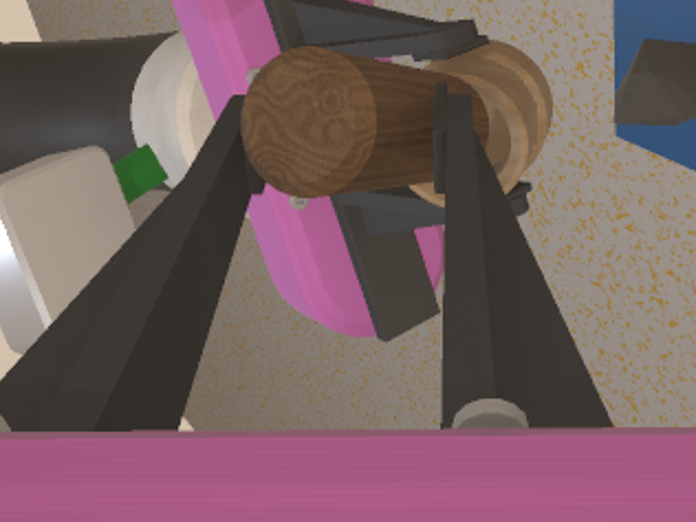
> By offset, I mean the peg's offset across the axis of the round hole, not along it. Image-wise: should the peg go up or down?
Down
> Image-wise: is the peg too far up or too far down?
Too far up
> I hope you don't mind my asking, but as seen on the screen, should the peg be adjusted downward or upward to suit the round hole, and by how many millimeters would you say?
Downward, 4 mm
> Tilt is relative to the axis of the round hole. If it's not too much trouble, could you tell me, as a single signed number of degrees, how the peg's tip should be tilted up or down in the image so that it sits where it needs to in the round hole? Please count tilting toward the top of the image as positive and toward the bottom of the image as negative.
+16°
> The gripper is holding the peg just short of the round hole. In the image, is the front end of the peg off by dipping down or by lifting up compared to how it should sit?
down
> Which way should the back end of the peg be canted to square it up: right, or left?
It should be canted right.
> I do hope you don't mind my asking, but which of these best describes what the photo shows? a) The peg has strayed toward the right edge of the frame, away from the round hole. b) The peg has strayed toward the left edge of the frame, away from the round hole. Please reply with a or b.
b
